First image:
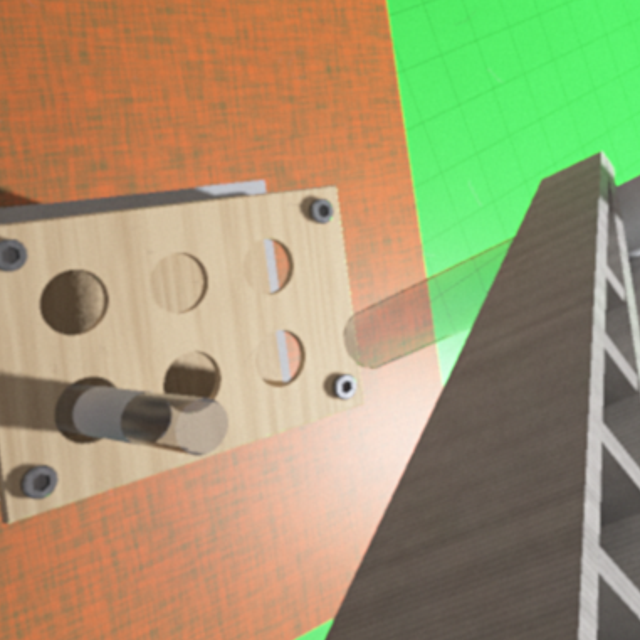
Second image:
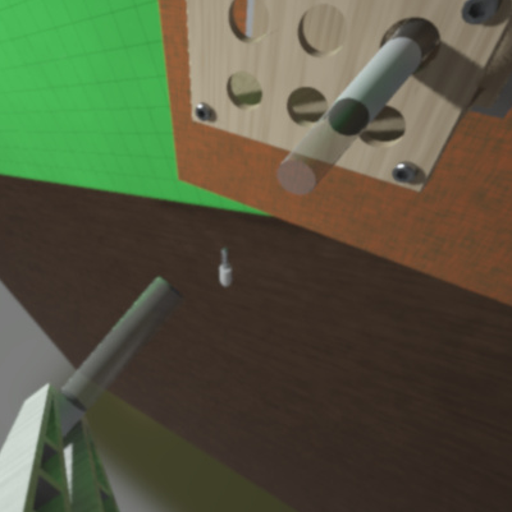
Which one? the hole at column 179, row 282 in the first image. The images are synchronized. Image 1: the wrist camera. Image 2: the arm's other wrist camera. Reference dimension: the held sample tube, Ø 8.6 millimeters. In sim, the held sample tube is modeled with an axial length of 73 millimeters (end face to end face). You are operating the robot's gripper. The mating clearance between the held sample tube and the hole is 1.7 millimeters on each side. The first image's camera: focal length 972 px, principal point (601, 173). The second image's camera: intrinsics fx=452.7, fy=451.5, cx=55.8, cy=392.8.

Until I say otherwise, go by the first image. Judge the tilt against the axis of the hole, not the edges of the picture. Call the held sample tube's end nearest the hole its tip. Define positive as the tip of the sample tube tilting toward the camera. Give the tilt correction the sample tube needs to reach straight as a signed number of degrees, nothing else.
-5
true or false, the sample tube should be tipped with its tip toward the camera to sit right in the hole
false
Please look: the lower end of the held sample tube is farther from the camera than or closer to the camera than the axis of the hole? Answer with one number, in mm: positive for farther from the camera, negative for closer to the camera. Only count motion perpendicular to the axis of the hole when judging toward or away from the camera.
-7.3
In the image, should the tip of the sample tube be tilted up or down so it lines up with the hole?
up
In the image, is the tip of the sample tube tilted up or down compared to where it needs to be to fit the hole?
down
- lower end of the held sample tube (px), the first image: (364, 341)
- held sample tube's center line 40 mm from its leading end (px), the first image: (578, 243)
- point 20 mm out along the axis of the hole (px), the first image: (233, 280)
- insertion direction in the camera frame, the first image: [-0.77, 0.09, 0.63]
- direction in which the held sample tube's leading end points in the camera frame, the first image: [-0.78, 0.39, 0.49]
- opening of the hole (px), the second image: (306, 107)
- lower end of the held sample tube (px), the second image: (171, 287)
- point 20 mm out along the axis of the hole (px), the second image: (262, 158)
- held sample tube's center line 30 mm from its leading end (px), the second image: (90, 381)
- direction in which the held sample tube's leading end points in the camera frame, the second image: [0.63, -0.74, -0.24]
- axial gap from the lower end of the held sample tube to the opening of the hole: 69.2 mm
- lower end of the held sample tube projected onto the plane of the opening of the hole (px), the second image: (346, 86)
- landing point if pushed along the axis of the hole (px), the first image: (139, 334)
